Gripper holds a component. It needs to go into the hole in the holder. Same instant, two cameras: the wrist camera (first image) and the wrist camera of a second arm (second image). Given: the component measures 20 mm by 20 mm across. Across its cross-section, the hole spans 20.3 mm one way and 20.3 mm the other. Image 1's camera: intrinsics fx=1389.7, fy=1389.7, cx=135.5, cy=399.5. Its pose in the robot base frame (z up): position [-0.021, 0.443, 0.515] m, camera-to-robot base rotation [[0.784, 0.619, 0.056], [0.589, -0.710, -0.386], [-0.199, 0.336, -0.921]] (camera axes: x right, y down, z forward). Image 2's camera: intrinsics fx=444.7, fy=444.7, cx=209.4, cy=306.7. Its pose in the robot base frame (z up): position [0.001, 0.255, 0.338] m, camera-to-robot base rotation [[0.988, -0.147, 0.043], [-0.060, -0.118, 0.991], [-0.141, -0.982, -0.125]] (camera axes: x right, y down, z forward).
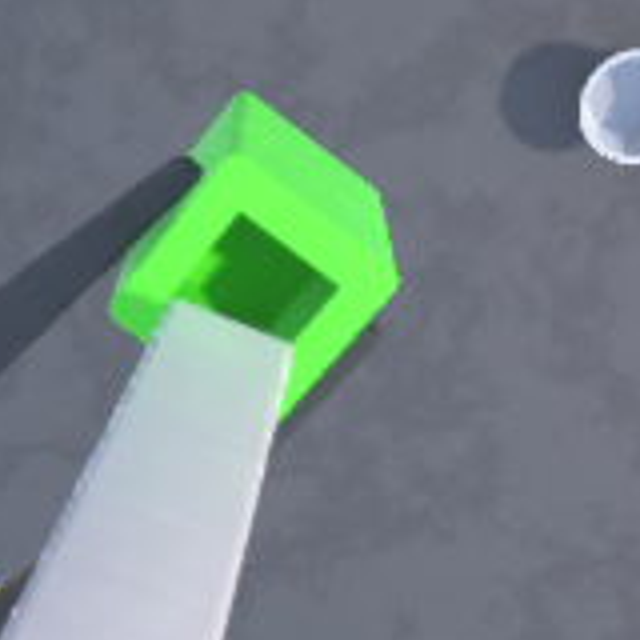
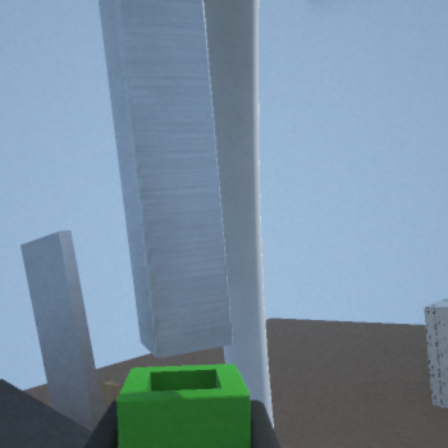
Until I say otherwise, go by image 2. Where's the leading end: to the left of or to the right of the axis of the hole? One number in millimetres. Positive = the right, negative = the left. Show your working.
Leading end at [184, 342], hole at [183, 379]
Gap along the axis ≈ 12.8 mm
Pushed straight in, it lands at [186, 390]
Its miss has a component of 2.4 px to the right
Scale that way ≈ 3.63 px/mm
Offset = 2.4 / 3.63 = 0.7 mm
=> 0.7

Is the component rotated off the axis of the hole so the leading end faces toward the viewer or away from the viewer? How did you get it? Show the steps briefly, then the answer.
Leading end at [184, 342]
50 mm back along its center line: [163, 143]
If it were straight, that would be at [178, 144]
The difference has a component of 3.0 px toward the viewer
At about 1.04 px/mm, that's 3.0 / 1.04 = 2.9 mm
Its rear end leans asin(2.9 / 50) = 3° that way, so its leading end points away from the viewer
=> away

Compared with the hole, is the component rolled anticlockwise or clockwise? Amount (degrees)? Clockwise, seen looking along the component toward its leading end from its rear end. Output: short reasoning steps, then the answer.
Across its leading end, its midline runs from [147, 349] to [220, 336]
Matched to the hole, that would run from [146, 346] to [222, 338]
So it's rolled about 17° anticlockwise
=> anticlockwise, 17°

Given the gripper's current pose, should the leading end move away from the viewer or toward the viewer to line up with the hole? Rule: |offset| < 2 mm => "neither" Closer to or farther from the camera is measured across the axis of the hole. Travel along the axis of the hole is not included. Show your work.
Image 2: leading end at [184, 342], hole at [183, 379]
Image 1: leading end at [210, 377], hole at [251, 297]
Let g be the gap along the axis, d the offset away from image 2's camera, and s the offset to the right in image 2
s ≈ 0.7 mm
In image 2 it looks 9.5 mm out along the axis: 0.96 g + 0.27 d = 9.5
In image 1 it looks 12.7 mm out along the axis: 0.33 g - 0.78 d + 0.53 s = 12.7
Solving: g = 12.8 mm, d = -10.4 mm
=> away
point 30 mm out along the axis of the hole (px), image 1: [245, 369]
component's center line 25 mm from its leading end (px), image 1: [184, 447]
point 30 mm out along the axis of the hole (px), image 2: [180, 275]
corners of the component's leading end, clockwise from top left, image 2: [139, 341], [207, 329], [235, 343], [156, 358]
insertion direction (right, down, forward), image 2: [0.02, 0.99, 0.11]
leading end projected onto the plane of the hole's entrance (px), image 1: [214, 347]

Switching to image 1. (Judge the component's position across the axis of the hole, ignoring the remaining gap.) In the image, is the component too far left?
Yes

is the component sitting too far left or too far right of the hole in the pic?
too far left
